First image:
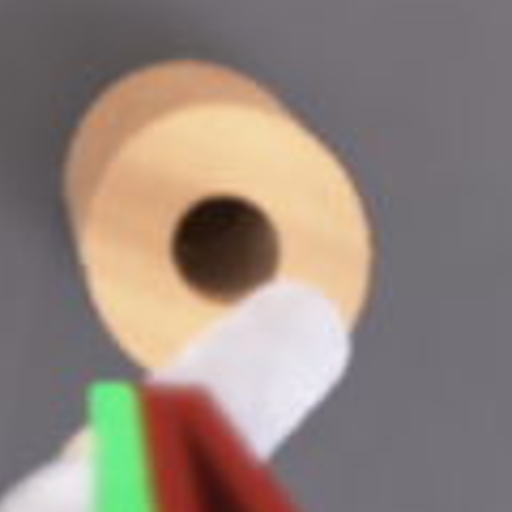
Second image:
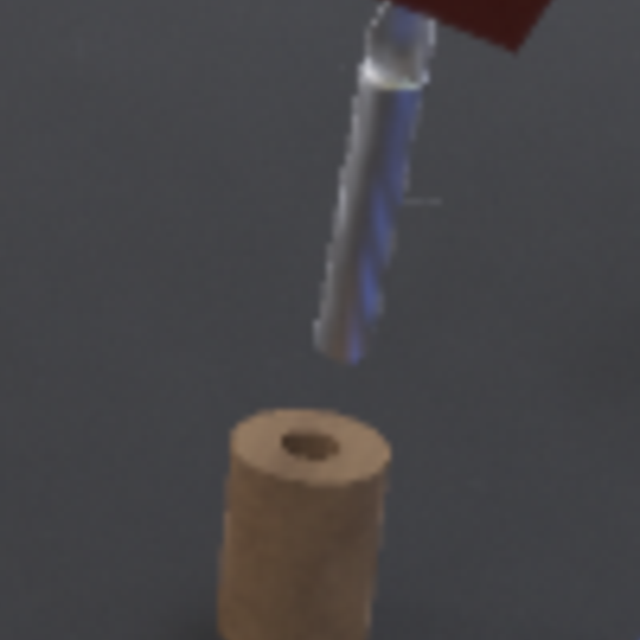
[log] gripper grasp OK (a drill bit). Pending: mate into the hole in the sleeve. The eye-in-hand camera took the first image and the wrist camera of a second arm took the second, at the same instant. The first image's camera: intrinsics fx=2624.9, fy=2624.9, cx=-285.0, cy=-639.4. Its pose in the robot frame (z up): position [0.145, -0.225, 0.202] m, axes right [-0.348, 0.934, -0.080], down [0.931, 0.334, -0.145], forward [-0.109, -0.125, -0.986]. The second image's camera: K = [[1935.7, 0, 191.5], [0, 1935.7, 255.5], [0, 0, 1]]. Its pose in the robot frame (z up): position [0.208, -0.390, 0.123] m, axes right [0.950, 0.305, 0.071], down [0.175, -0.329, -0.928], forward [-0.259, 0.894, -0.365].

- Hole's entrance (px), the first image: (226, 249)

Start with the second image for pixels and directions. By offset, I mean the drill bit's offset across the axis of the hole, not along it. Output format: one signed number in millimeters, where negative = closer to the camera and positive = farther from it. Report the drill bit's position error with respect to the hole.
3.1
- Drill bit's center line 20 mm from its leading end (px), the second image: (368, 210)
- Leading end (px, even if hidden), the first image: (294, 336)
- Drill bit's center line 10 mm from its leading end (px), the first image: (256, 372)

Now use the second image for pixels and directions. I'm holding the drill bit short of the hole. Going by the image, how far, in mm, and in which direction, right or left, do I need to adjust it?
2.5 mm, left

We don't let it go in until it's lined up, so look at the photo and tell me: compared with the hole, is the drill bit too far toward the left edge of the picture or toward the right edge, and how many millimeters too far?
Toward the right edge, 2.5 mm
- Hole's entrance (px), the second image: (311, 445)
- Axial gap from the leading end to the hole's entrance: 0.0114 m
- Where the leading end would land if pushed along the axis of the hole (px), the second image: (333, 435)
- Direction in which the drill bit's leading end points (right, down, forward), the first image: [0.41, 0.13, 0.90]

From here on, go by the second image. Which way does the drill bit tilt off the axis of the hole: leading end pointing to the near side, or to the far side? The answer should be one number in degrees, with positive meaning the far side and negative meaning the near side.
20

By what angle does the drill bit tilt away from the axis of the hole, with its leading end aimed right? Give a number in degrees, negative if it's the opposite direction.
-3
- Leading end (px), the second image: (343, 345)
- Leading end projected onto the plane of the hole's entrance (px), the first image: (269, 297)

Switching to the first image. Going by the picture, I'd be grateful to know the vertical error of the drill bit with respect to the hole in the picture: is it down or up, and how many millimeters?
Down, 2.9 mm

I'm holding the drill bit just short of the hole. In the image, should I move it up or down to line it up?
up
